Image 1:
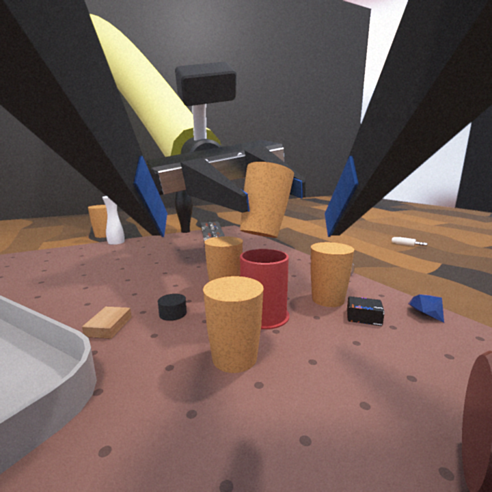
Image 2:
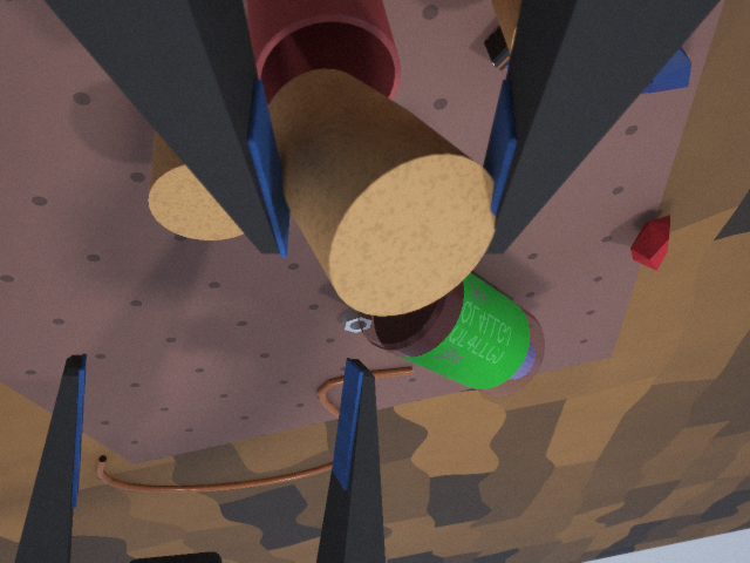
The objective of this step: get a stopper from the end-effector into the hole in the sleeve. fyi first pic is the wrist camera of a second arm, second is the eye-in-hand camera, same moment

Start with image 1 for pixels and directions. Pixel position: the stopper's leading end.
(258, 234)
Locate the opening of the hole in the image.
(264, 255)
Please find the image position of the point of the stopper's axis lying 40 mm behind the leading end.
(269, 176)
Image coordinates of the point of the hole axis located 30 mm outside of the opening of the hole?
(264, 212)
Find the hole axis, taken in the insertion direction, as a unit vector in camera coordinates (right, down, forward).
[0.01, 0.96, 0.28]
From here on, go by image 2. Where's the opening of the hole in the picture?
(328, 81)
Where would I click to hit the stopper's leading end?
(319, 127)
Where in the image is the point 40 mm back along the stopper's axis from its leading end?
(406, 227)
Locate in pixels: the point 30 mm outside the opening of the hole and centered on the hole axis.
(346, 177)
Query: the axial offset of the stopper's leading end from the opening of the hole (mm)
15.6 mm
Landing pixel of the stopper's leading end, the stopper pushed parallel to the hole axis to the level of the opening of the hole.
(311, 80)
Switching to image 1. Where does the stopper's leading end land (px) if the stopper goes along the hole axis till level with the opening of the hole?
(258, 255)
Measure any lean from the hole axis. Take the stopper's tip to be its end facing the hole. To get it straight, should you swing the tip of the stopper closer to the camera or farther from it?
farther
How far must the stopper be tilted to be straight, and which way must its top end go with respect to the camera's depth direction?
19.4 degrees, top end toward the camera
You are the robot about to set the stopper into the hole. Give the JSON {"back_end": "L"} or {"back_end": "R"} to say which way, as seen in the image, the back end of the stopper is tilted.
{"back_end": "R"}
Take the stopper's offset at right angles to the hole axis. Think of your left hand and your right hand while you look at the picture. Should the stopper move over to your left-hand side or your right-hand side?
It should move over to the right-hand side.
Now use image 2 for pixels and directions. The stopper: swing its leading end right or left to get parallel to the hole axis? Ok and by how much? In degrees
right, 17.7 deg
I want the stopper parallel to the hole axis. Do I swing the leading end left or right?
right
